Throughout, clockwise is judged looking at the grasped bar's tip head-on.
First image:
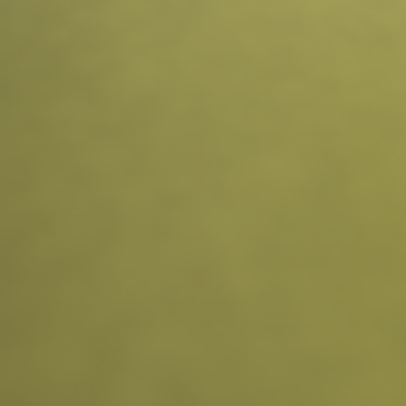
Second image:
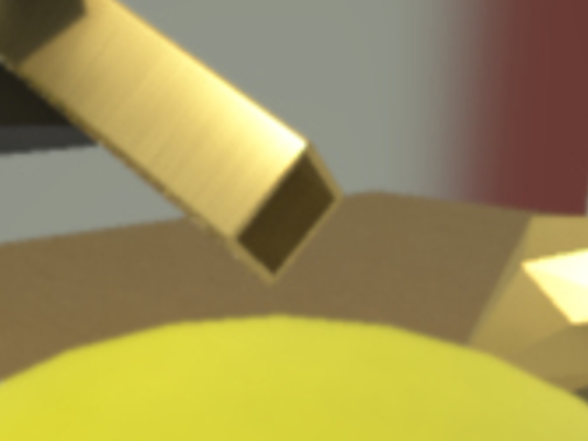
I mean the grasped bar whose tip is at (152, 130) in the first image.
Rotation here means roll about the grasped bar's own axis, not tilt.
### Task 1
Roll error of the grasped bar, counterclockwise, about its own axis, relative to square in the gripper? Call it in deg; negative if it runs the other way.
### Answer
30

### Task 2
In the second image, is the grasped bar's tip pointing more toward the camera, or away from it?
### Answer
Toward

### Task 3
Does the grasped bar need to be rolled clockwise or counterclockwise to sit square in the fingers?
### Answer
Clockwise
